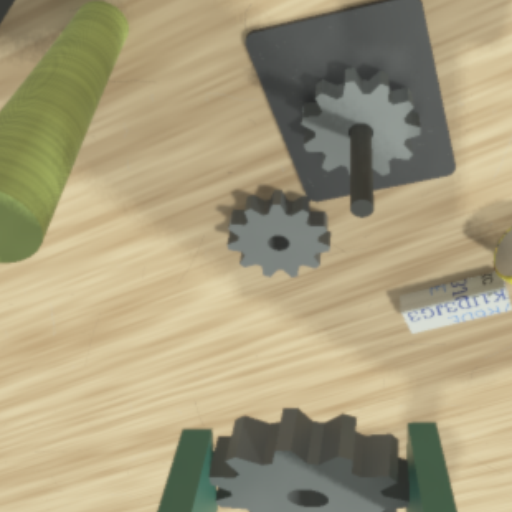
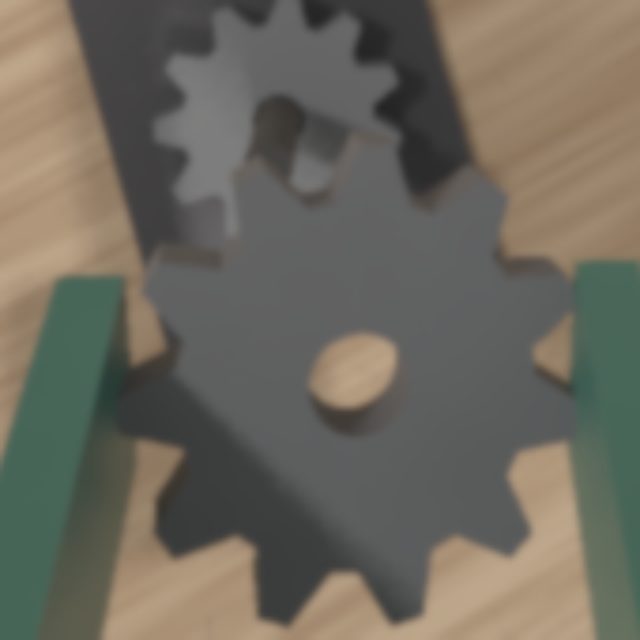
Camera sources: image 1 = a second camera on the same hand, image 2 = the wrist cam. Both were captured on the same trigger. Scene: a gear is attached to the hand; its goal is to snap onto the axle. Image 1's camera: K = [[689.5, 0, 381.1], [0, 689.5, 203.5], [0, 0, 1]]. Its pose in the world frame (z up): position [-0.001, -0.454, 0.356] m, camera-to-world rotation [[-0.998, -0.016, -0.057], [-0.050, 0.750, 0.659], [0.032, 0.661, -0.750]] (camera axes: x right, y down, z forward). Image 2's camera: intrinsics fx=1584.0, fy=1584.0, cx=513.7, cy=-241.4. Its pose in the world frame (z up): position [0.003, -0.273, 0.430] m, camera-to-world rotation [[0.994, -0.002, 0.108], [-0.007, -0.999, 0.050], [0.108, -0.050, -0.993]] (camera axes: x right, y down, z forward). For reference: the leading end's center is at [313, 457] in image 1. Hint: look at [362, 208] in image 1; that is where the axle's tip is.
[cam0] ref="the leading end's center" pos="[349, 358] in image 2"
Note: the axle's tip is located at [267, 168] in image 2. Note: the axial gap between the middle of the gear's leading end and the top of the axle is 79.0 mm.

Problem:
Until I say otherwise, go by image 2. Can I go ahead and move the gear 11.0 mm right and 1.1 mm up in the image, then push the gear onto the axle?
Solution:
No. That move goes the wrong way. Tilt the gear's tail end 5° left and 3° down in the image, pivoting on its leading end. Shift the gear 11.0 mm left and 1.1 mm up in the image. Then push it straight on.
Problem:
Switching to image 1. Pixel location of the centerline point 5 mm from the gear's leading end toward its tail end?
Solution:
[310, 481]
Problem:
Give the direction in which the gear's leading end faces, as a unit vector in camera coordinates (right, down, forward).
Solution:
[0.06, -0.69, 0.72]
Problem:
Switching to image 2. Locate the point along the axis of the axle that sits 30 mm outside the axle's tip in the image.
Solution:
[256, 220]
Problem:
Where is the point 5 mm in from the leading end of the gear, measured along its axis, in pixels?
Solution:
[355, 373]
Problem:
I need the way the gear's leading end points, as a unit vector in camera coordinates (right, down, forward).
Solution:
[-0.20, 0.10, 0.97]
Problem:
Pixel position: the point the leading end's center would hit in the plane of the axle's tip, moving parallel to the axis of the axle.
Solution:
[346, 175]
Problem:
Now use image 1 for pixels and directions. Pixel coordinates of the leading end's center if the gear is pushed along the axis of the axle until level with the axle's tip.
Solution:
[324, 205]
